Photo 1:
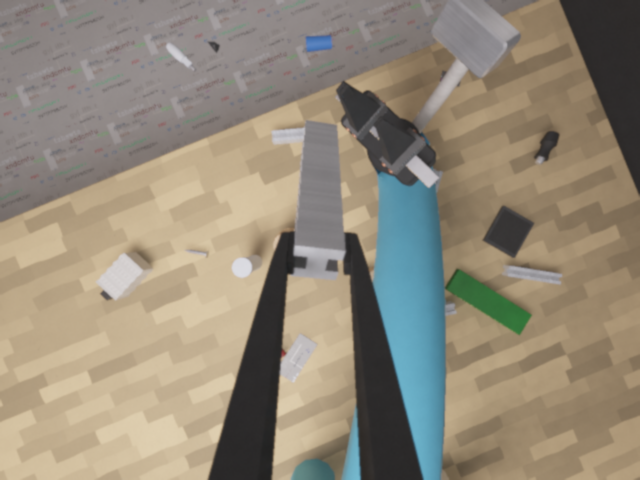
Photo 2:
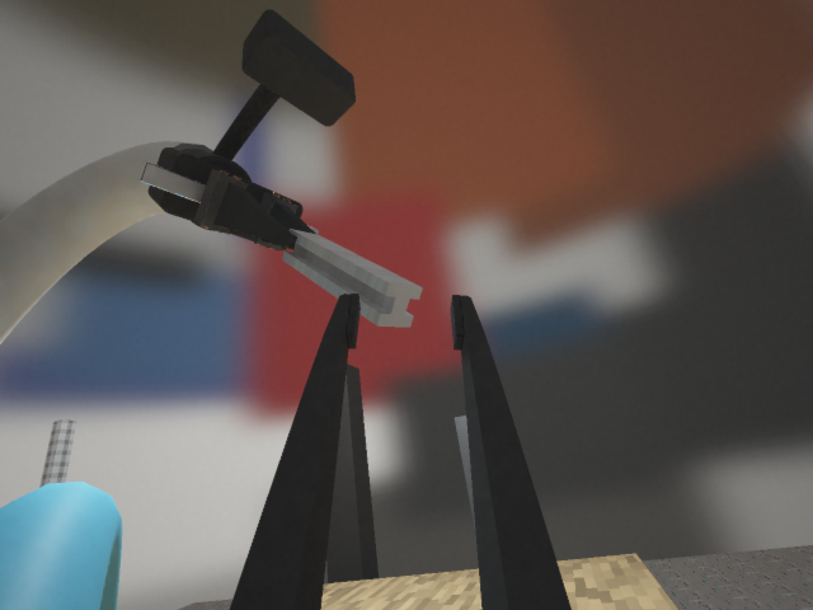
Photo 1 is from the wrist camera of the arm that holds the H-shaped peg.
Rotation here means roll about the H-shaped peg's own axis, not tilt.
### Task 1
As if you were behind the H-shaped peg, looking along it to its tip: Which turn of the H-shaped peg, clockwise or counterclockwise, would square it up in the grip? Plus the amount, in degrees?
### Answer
Counterclockwise, 8°
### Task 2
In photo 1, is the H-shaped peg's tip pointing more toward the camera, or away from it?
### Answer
Away
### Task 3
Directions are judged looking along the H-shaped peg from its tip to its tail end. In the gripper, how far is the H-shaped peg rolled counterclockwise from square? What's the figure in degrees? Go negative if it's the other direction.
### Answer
8
